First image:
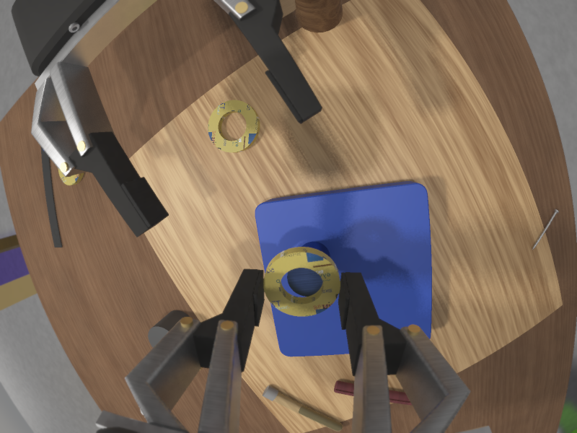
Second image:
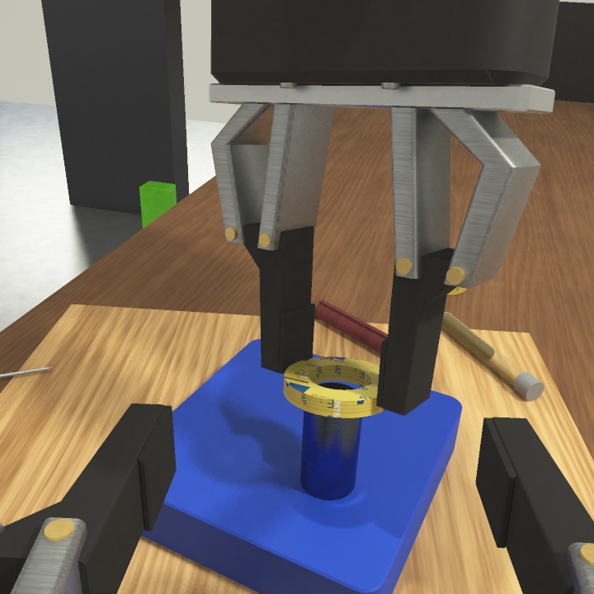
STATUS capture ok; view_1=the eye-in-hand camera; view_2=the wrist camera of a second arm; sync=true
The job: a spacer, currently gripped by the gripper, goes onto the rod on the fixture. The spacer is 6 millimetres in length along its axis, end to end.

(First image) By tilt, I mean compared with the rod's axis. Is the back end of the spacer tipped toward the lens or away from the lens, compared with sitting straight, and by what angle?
Away from the lens, 8°
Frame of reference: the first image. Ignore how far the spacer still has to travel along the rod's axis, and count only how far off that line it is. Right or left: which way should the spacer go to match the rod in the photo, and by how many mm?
Right, 2.0 mm
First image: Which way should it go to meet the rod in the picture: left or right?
Right
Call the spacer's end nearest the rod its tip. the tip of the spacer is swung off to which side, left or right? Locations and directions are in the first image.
left
